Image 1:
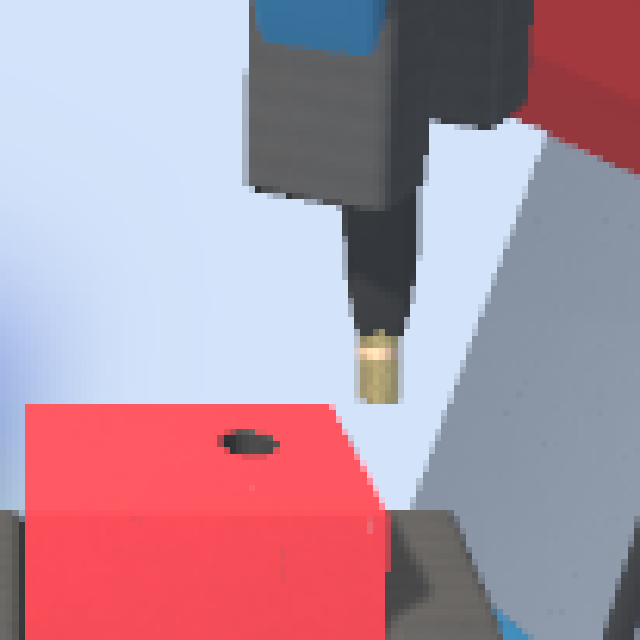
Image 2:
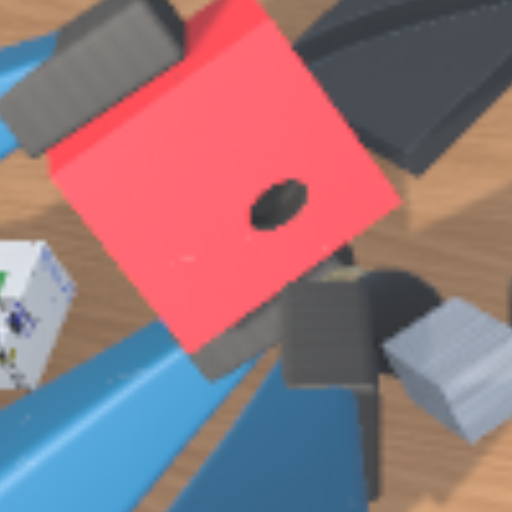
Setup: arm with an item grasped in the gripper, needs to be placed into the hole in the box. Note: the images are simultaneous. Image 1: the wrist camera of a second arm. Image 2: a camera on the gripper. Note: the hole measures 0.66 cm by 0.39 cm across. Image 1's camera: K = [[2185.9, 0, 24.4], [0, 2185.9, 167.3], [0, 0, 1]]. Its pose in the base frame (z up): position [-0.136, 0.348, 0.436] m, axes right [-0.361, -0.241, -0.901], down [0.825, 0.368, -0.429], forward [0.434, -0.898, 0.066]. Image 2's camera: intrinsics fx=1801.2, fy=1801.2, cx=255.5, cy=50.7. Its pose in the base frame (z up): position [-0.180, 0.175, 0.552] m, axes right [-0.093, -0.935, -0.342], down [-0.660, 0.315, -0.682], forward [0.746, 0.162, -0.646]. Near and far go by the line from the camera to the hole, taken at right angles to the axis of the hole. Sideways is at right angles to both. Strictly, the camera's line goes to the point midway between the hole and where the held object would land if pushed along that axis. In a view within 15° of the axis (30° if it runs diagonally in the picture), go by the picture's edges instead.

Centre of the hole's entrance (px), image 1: (248, 442)
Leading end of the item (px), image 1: (379, 401)
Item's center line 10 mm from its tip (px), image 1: (380, 264)
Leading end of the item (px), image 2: (338, 285)
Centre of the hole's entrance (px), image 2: (278, 205)
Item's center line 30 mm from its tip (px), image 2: (466, 369)
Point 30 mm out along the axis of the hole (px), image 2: (334, 316)
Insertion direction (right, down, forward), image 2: [-0.15, -0.23, 0.96]
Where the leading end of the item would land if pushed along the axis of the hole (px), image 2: (332, 274)
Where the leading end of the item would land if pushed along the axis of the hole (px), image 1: (378, 441)

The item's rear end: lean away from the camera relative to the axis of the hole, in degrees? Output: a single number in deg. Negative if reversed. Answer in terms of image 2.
-1

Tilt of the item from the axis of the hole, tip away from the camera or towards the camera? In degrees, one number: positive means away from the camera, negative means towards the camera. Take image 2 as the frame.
1

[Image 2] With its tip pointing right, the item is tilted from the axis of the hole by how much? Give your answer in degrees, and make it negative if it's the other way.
-12

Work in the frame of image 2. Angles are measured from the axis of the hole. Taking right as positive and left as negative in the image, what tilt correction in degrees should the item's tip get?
12°

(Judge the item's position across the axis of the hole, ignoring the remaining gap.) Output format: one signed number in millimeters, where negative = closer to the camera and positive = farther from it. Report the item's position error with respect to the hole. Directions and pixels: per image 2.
9.4

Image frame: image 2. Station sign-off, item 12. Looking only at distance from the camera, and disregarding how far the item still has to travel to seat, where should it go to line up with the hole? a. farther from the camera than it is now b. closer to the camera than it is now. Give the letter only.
b

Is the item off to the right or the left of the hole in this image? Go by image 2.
The right

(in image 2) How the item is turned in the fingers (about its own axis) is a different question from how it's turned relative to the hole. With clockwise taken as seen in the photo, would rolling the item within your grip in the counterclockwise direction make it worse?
Yes

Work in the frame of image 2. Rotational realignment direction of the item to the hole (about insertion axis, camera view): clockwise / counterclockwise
counterclockwise
